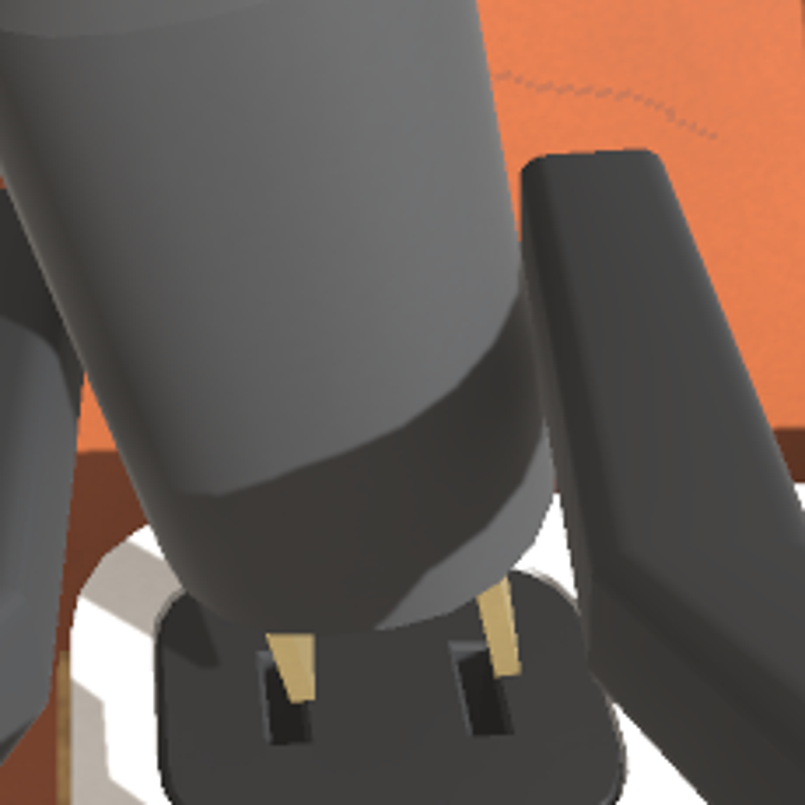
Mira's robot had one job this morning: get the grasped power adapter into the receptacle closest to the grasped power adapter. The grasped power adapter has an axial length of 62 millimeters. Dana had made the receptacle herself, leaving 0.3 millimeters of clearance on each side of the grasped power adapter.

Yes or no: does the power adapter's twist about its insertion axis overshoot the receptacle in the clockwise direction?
Yes
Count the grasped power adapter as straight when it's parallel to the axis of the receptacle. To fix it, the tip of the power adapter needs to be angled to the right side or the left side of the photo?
It needs to be angled to the left side.
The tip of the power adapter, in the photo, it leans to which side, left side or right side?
right
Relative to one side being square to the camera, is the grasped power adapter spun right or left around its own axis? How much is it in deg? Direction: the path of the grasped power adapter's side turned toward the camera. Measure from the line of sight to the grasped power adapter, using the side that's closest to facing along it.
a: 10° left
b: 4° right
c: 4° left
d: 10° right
a
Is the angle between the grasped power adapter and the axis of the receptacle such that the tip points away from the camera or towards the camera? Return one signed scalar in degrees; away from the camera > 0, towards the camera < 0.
12
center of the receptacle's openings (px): [382, 691]
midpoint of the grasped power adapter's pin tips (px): [402, 646]
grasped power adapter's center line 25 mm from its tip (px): [328, 396]
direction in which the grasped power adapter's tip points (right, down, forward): [0.22, 0.72, 0.66]
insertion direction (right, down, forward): [-0.02, 0.85, 0.53]
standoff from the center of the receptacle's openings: 4.6 mm
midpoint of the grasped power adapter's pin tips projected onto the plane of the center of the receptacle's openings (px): [397, 697]
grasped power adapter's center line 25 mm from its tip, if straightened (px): [430, 330]
